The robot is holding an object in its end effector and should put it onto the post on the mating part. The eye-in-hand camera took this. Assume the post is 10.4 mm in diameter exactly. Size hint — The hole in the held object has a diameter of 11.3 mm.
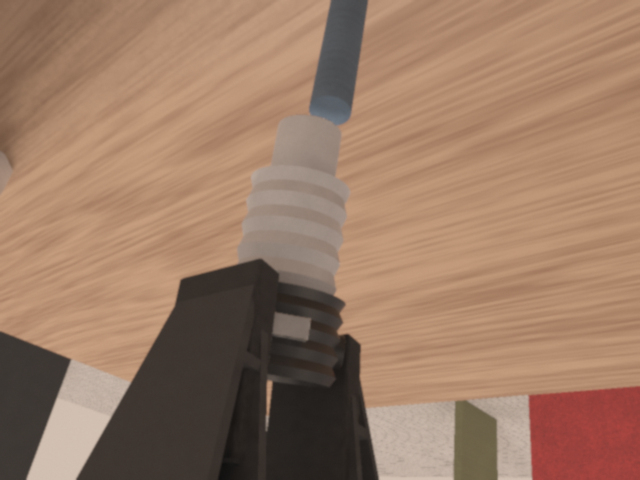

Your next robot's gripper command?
Swing the object's rear end 14 deg to the near side, pivoting on its leading end. Shift the object 3.8 mm right and 4.6 mm to the far side. Then slide it straight on.
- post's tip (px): [329, 111]
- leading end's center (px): [310, 129]
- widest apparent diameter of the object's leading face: 64 px
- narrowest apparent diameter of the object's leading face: 29 px
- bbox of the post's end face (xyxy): [308, 95, 351, 125]
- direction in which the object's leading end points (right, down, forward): [0.15, -0.94, 0.29]
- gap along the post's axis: 11.0 mm
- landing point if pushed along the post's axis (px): [317, 94]
